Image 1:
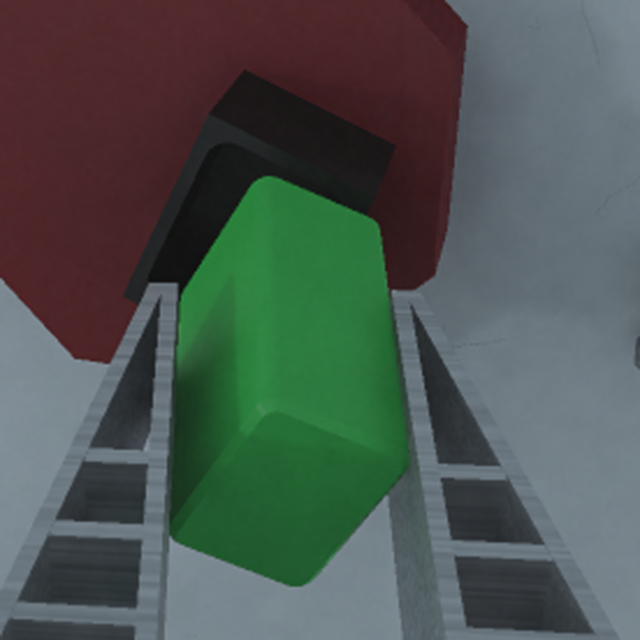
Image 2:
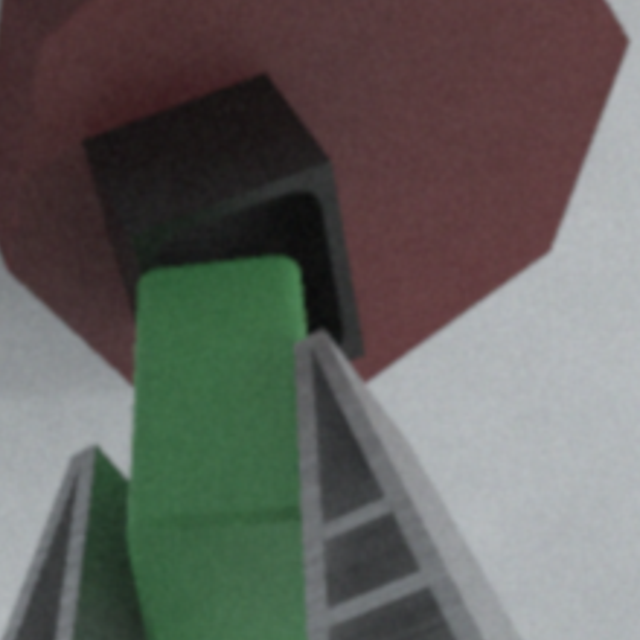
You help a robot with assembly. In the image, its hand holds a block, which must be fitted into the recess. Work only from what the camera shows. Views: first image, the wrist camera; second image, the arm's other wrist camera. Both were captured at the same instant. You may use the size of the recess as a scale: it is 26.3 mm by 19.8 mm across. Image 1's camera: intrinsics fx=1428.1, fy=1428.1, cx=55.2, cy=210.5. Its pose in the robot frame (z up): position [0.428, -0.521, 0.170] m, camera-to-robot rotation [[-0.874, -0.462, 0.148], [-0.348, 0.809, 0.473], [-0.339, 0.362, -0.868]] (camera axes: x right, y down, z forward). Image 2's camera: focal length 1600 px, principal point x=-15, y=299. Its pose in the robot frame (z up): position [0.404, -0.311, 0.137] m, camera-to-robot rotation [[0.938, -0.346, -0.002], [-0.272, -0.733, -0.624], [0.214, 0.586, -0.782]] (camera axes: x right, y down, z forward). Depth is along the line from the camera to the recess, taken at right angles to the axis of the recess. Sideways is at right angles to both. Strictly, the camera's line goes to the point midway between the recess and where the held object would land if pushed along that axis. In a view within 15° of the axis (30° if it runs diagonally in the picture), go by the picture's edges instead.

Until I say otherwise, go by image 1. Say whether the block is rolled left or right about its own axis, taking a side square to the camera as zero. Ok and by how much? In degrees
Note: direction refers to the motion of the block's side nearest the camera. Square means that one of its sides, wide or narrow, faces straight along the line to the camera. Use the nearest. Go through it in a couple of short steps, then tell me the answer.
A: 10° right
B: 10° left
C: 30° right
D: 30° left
Across its tip, its midline runs from x=222, y=239 to x=331, y=285
Square to the camera, that would run from x=215, y=264 to x=340, y=260
So it's rolled about 30° right
Final answer: C

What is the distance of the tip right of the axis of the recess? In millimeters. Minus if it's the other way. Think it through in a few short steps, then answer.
Tip at x=277, y=262, recess at x=242, y=249
Gap along the axis ≈ 3.5 mm
Pushed straight in, it lands at x=282, y=252
Its miss has a component of 36.4 px right
Scale that way ≈ 7.6 px/mm
Offset = 36.4 / 7.6 = 4.8 mm
Final answer: 4.8

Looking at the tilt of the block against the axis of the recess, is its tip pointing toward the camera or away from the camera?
Toward

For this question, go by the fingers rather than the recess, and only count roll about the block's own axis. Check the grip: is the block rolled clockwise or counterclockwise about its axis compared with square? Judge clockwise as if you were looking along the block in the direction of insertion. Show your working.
Across its tip, its midline runs from x=222, y=239 to x=331, y=285
Square in the fingers, that would run from x=215, y=260 to x=339, y=264
So it's rolled about 26° clockwise
Final answer: Clockwise

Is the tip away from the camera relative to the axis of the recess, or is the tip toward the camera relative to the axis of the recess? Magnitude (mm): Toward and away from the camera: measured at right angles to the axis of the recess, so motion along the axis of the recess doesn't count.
Toward, 2.4 mm

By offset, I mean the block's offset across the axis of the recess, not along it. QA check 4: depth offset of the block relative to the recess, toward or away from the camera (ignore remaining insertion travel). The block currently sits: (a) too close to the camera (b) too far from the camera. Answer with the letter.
a

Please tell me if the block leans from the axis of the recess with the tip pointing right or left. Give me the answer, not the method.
Left

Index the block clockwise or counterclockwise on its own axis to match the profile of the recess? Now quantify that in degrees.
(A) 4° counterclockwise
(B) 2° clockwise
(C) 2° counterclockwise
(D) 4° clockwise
A

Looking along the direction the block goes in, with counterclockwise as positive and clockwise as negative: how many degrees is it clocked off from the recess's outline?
-4°
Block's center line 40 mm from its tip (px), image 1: x=285, y=487
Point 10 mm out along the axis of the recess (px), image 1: x=225, y=279
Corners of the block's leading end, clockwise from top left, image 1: x=263, y=174, x=376, y=223, x=289, y=343, x=183, y=299
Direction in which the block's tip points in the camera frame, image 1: [0.10, -0.57, 0.81]
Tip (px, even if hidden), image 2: x=228, y=345
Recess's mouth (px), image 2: x=253, y=298
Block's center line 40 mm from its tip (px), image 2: x=236, y=596
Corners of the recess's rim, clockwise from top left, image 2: x=150, y=242, x=317, y=181, x=348, y=350, x=195, y=406
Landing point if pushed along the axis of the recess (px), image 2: x=218, y=327

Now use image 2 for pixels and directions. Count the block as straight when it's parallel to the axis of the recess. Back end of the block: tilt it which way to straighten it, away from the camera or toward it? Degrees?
Away from the camera, 10°

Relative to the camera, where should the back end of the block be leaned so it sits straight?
Away from the camera

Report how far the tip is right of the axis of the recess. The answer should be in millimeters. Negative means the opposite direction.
-5.2

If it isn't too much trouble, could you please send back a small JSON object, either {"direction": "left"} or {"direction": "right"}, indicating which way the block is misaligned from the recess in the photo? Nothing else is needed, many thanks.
{"direction": "left"}
